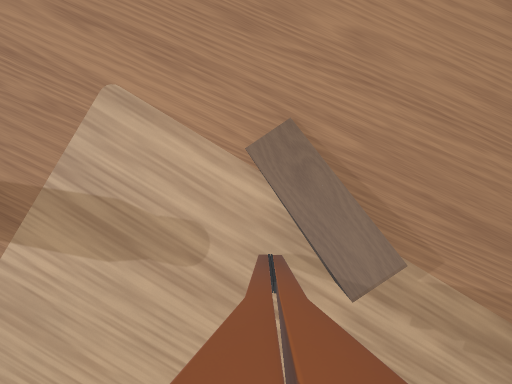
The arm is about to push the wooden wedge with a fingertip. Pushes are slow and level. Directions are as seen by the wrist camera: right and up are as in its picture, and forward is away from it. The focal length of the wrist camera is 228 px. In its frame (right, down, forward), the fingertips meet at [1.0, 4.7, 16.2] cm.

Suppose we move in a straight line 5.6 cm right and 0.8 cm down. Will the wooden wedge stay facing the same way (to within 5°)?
No

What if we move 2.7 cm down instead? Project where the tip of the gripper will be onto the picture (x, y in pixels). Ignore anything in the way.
[270, 295]

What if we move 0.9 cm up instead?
[270, 246]
